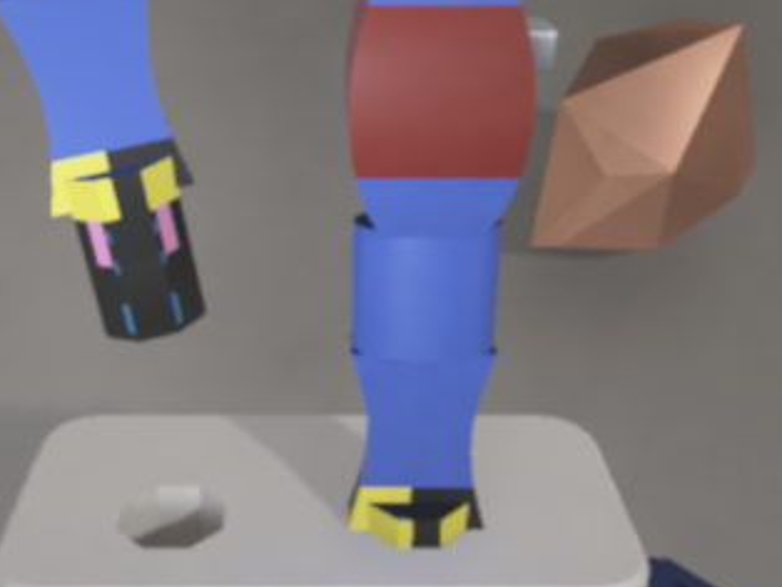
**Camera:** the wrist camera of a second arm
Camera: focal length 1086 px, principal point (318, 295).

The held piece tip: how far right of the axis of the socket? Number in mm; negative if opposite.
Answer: -0.3
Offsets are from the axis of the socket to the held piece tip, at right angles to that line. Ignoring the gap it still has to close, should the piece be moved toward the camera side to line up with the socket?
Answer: Yes
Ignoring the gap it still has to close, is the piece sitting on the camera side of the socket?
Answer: No
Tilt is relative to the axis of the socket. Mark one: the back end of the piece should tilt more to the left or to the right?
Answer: right
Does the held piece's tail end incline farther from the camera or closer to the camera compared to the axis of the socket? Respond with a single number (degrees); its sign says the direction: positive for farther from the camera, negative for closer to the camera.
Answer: 2
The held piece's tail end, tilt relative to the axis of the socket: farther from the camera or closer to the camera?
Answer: farther
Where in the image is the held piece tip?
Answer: (156, 319)
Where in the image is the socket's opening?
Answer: (172, 516)
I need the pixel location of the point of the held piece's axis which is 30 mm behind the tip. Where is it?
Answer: (79, 16)
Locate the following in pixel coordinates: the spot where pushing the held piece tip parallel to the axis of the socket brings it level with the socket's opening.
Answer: (167, 483)
